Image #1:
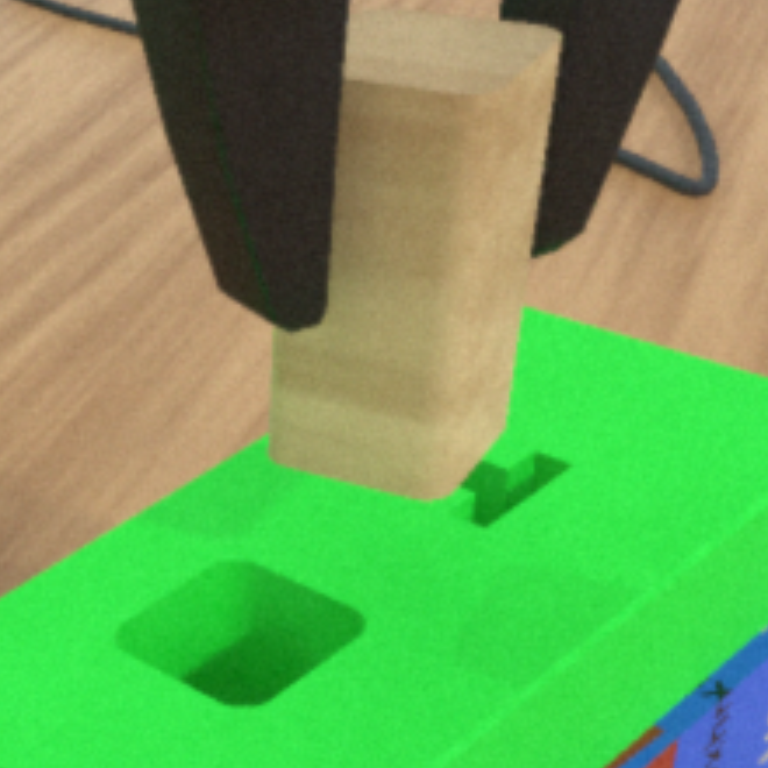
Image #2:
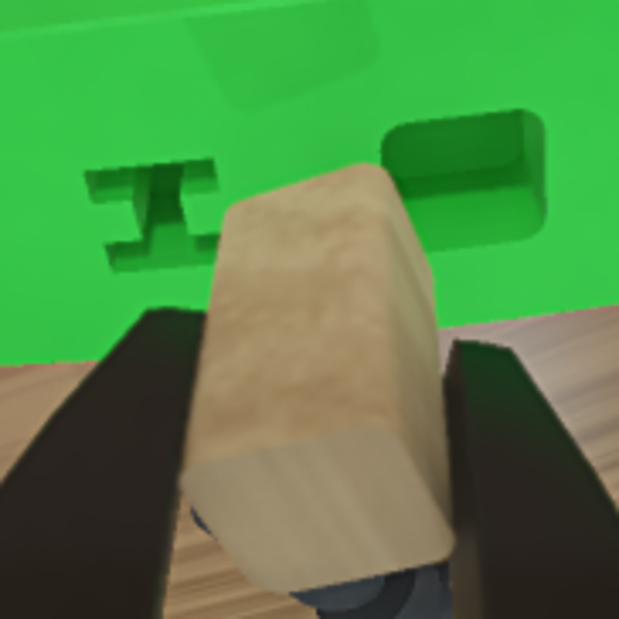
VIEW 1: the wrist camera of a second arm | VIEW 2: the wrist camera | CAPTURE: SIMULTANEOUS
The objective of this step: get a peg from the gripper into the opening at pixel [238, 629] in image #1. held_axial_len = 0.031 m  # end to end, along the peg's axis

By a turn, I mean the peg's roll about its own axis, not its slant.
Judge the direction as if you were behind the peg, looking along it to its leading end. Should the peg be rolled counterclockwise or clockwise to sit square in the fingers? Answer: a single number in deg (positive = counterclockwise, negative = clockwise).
-29

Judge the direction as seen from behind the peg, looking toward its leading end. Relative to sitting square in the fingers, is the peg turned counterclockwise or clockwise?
counterclockwise
